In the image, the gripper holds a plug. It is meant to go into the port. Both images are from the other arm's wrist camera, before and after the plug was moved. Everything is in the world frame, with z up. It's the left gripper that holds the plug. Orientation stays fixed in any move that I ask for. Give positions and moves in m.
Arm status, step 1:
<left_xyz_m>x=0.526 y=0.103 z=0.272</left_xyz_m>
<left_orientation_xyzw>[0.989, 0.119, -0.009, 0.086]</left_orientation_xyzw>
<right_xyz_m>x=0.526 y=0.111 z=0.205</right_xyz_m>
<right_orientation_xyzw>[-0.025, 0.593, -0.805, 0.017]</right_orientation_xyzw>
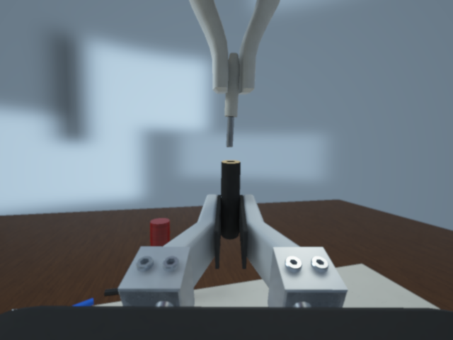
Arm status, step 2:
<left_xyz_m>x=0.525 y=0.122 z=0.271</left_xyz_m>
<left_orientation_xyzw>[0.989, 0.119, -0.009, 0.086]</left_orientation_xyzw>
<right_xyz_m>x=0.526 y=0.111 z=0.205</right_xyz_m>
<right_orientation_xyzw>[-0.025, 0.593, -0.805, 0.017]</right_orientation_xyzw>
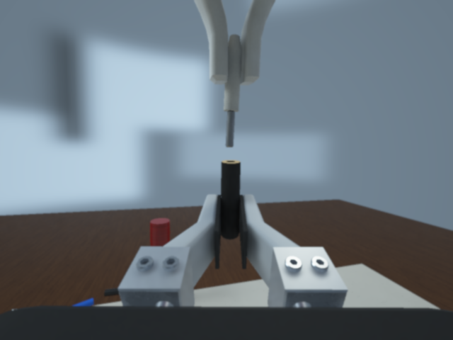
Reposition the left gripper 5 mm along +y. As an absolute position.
x=0.525 y=0.127 z=0.271
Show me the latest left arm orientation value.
[0.989, 0.119, -0.009, 0.086]
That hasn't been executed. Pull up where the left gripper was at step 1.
x=0.526 y=0.103 z=0.272
